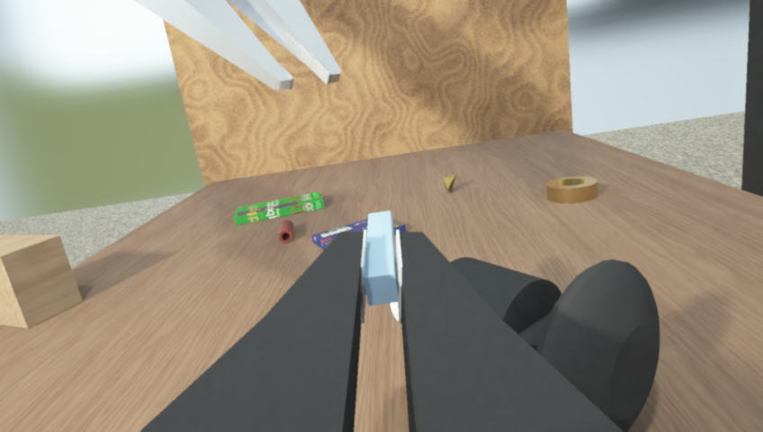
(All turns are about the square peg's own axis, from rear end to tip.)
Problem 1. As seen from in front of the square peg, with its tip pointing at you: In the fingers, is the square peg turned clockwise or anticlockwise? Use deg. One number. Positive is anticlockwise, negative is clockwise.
-8.7

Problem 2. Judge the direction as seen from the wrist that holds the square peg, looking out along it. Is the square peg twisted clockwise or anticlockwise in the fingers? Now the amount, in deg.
Anticlockwise, 8.7°
